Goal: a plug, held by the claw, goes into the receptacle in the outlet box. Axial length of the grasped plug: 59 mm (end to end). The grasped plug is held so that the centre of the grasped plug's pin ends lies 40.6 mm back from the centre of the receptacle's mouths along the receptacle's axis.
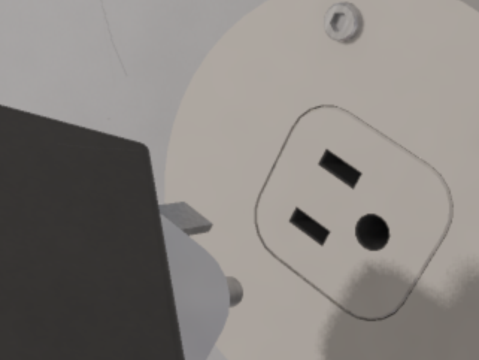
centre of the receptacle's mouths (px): [346, 213]
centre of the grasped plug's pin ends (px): [204, 268]
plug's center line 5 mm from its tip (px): [185, 272]
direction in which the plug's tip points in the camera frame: [0.69, -0.14, 0.71]
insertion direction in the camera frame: [0.71, -0.22, 0.67]
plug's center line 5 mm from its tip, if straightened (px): [184, 275]
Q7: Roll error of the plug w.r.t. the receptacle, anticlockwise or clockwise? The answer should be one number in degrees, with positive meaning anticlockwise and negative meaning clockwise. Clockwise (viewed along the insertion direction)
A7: 0
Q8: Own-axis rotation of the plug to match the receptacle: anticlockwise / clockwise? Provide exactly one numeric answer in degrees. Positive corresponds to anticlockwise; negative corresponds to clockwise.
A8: 0
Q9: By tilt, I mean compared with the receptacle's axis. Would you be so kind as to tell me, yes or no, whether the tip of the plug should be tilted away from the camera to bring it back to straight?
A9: No
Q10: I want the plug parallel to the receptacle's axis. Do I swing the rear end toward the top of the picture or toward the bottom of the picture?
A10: down
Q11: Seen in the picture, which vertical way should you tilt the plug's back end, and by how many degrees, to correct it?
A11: Down, 4°
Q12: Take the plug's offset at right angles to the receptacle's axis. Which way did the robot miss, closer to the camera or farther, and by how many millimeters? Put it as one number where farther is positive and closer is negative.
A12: +2 mm
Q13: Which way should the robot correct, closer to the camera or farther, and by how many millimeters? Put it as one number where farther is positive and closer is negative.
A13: -2 mm
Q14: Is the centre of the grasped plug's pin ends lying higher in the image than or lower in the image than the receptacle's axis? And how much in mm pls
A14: 1 mm lower
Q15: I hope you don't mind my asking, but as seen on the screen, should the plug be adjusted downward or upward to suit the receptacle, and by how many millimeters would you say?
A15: Upward, 1 mm
